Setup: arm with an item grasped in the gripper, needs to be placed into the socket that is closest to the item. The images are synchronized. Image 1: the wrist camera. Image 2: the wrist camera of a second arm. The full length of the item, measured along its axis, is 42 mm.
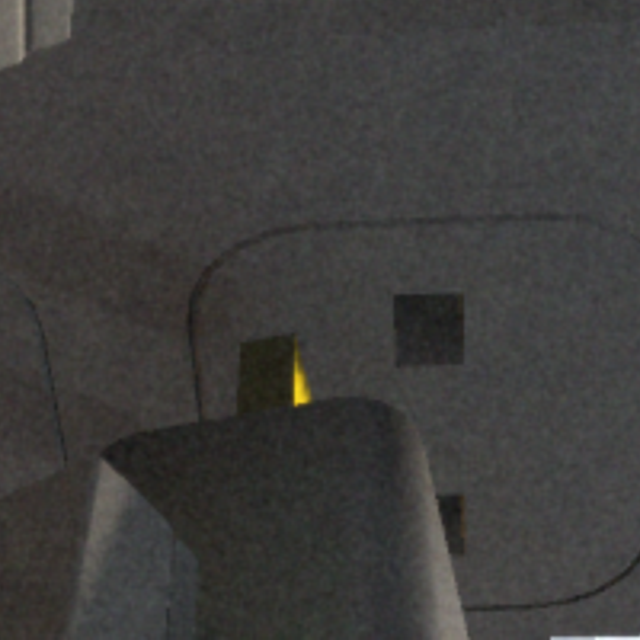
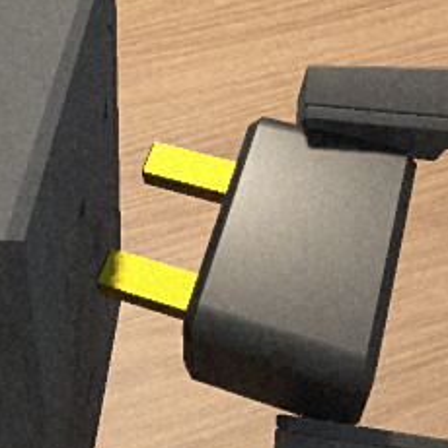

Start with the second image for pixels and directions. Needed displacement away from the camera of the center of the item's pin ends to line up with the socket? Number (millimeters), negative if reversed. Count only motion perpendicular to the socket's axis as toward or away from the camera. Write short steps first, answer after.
The second image: leading end at (126, 214), socket at (92, 170)
The first image: leading end at (309, 492), socket at (431, 432)
Let g be the gap along the axis, d the offset away from the second image's camera, and s the offset downward in the second image
s ≈ 6.5 mm
In the second image it looks 6.3 mm out along the axis: 0.99 g + 0.14 d = 6.3
In the first image it looks -9.4 mm across the axis (right is positive): -0.78 d - 0.62 s = -9.4
Solving: g = 5.4 mm, d = 6.9 mm
Final answer: -6.9
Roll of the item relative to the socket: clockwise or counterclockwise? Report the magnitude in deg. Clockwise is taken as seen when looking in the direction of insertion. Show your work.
Across its leading end, its midline runs from (95, 287) to (153, 148)
Matched to the socket, that would run from (95, 279) to (153, 156)
So it's rolled about 9° counterclockwise
Final answer: counterclockwise, 9°
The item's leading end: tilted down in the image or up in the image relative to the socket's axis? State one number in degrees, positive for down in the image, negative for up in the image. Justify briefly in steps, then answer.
Leading end at (126, 214)
30 mm back along its center line: (307, 265)
If it were straight, that would be at (311, 236)
The difference has a component of 28.9 px down in the image
At about 6.39 px/mm, that's 28.9 / 6.39 = 4.5 mm
Its tail end leans asin(4.5 / 30) = 9° that way, so its leading end points up in the image
Final answer: -9
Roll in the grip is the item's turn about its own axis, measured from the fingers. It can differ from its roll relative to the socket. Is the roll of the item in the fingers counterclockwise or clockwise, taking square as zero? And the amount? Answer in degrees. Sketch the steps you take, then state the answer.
Across its leading end, its midline runs from (95, 287) to (153, 148)
Square in the fingers, that would run from (100, 296) to (150, 135)
So it's rolled about 21° clockwise
Final answer: clockwise, 21°
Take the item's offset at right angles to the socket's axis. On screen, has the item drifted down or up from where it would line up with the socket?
Down
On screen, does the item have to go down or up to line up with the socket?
Up
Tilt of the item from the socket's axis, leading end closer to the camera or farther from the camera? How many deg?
farther, 8°
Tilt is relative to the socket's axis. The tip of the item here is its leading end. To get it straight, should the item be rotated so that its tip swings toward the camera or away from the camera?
Toward the camera
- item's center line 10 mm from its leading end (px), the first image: (309, 591)
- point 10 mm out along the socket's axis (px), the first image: (441, 544)
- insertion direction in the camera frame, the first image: [0.00, -0.52, 0.85]
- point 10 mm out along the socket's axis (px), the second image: (154, 177)
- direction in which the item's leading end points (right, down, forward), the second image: [-0.92, -0.22, 0.33]
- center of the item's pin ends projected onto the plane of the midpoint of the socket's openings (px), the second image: (94, 210)
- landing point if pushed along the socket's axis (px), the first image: (308, 433)
